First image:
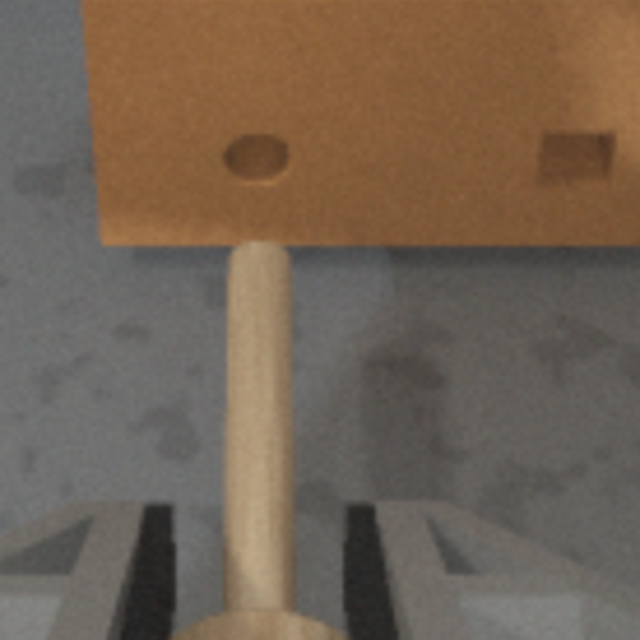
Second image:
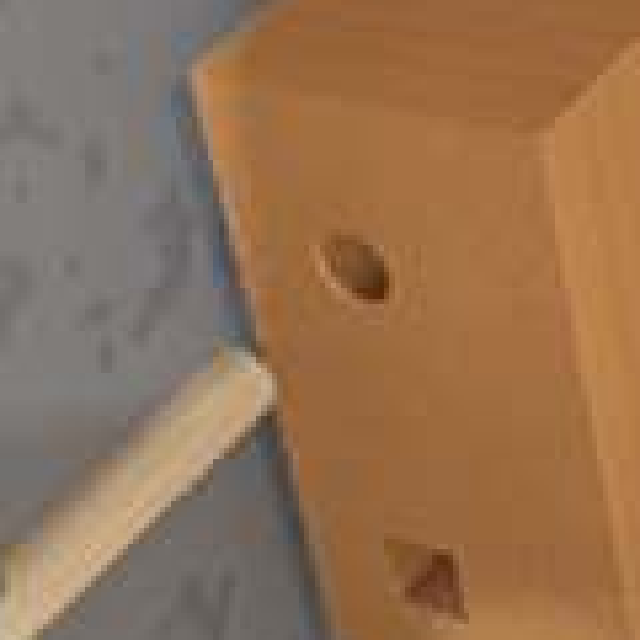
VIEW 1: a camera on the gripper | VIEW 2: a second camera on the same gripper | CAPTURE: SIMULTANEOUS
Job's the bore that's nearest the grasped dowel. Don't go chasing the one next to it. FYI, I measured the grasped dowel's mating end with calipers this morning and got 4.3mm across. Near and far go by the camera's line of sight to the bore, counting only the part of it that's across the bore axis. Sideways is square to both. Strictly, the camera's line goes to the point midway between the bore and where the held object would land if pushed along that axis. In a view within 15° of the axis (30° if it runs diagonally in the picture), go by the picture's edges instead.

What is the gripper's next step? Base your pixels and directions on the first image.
It's lined up and straight, so push it straight in.
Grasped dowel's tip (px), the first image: (259, 263)
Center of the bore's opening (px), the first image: (258, 160)
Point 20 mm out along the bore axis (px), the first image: (257, 361)
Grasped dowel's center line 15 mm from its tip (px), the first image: (259, 428)
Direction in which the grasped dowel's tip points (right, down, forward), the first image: [0.00, -0.70, 0.71]
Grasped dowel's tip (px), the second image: (244, 377)
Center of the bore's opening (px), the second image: (352, 269)
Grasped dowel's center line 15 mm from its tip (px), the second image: (78, 537)
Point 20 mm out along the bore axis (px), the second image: (143, 471)
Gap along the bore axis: 11 mm
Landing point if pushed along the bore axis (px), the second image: (354, 271)
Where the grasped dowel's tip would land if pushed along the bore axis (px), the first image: (259, 159)
